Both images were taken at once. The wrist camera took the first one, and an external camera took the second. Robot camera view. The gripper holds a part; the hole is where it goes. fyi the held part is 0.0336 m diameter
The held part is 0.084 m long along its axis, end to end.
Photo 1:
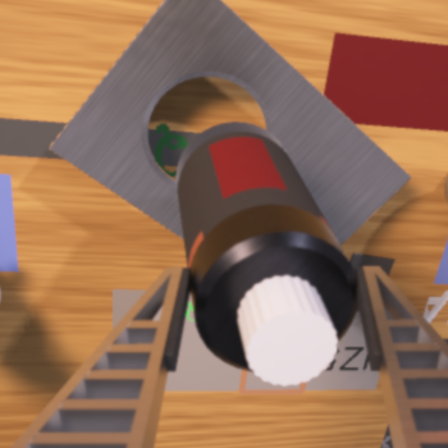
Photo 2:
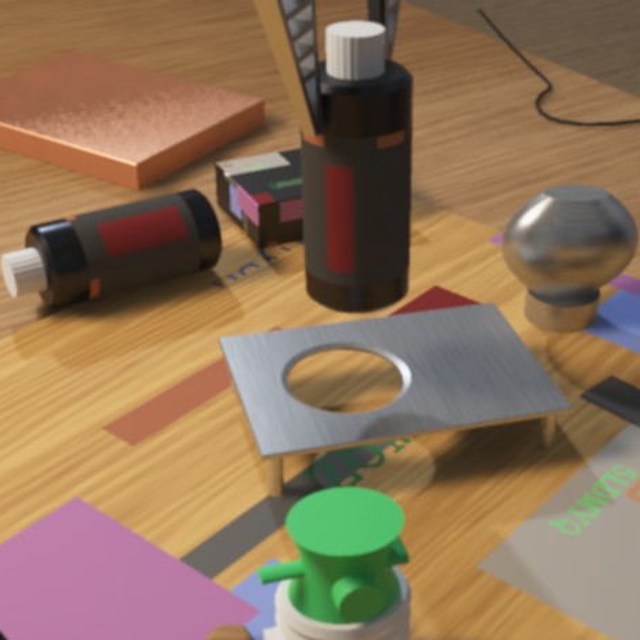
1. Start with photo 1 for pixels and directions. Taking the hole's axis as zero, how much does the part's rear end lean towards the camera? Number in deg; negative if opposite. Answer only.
+2
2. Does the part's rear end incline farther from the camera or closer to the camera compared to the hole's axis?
Closer
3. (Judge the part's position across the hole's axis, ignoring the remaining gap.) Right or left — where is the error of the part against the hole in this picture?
Right
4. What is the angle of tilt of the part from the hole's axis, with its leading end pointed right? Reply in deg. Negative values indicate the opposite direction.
-2
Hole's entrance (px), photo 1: [207, 136]
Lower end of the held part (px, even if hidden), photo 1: [233, 175]
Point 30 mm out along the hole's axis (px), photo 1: [215, 174]
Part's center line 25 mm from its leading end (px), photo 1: [245, 211]
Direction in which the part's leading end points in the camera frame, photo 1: [-0.18, -0.49, 0.85]
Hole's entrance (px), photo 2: [345, 376]
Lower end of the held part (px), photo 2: [357, 292]
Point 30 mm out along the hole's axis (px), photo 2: [347, 298]
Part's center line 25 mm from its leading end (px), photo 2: [356, 220]
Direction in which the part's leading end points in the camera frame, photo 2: [0.01, 0.84, 0.54]
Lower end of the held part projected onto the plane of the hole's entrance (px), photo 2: [355, 370]
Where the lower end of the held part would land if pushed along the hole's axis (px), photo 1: [223, 137]
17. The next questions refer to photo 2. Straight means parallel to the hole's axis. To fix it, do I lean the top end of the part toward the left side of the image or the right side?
Right side
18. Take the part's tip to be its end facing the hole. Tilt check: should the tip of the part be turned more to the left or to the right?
left
